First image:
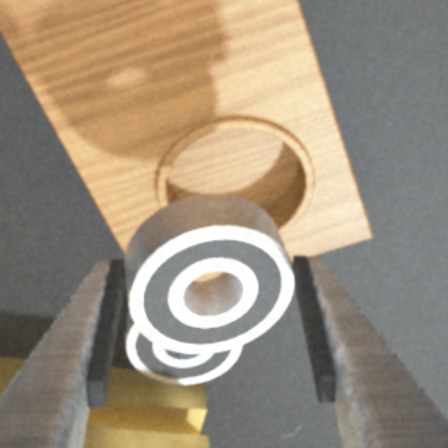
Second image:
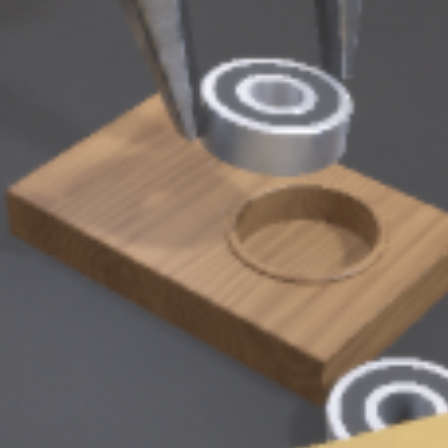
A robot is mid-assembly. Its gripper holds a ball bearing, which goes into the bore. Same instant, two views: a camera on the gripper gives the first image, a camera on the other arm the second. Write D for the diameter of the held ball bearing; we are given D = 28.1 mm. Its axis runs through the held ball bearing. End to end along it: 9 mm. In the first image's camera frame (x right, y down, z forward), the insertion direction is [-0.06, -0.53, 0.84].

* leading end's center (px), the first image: [203, 258]
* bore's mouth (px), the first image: [236, 189]
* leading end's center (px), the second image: [270, 136]
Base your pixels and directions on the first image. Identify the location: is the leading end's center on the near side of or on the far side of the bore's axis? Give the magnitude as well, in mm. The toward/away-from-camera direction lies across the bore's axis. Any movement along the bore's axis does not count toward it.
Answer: near side, 3 mm
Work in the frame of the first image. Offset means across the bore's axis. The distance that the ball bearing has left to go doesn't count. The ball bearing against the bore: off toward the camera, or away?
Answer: toward the camera
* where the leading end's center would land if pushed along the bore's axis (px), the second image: [268, 233]
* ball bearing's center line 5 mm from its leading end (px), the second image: [273, 113]
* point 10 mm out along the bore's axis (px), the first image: [240, 219]
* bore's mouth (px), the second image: [307, 227]
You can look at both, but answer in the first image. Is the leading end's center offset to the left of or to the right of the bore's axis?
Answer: left
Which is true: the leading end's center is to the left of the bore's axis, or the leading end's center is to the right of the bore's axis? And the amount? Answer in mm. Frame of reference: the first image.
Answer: left, 8 mm
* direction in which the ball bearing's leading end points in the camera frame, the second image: [-0.09, 0.81, 0.57]
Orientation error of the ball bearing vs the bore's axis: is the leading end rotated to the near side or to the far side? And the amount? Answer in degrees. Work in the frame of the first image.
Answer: near side, 1°
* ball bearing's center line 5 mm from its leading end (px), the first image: [208, 277]
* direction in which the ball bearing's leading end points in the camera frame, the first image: [-0.19, -0.53, 0.83]
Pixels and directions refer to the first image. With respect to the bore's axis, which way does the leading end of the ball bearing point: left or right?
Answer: left
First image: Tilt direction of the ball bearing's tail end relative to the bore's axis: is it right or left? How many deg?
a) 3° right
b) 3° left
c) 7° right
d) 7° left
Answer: c
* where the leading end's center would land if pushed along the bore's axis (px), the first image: [197, 181]
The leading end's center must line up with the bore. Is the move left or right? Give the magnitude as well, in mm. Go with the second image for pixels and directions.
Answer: right, 8 mm
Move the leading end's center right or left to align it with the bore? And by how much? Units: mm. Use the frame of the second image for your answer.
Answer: right, 8 mm
